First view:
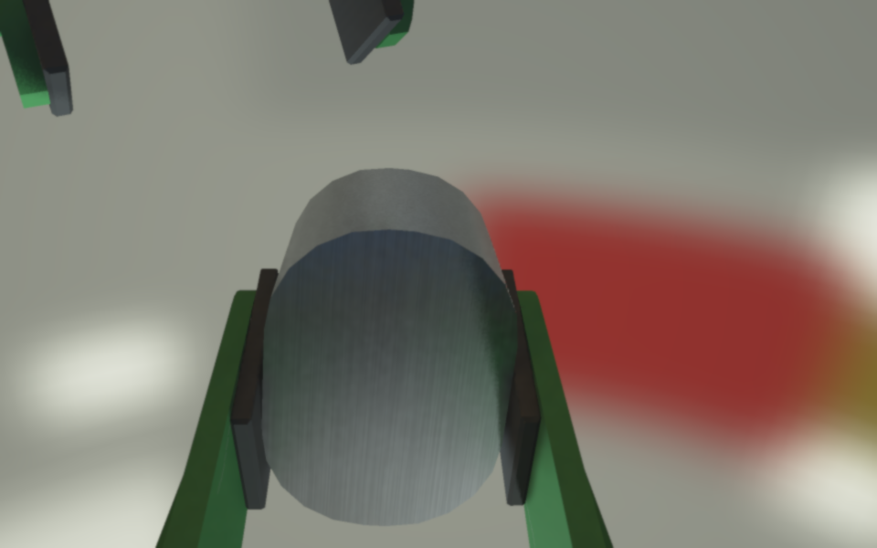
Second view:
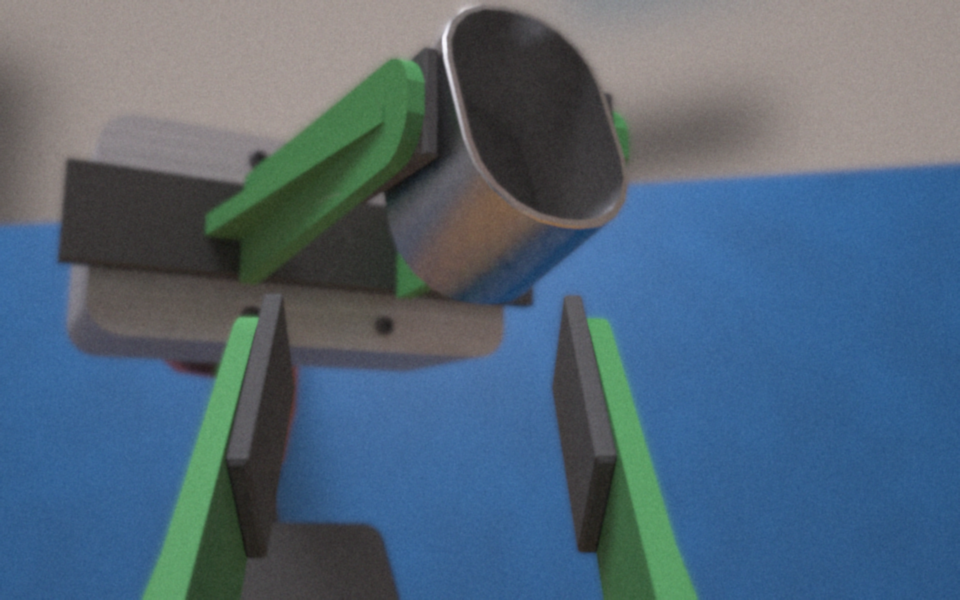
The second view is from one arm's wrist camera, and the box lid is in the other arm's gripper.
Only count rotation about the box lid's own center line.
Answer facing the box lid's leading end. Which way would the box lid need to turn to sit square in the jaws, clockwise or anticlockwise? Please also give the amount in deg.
clockwise, 4°
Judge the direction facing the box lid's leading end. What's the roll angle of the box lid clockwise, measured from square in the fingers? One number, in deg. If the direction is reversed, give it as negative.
-4
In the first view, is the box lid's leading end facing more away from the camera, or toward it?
away
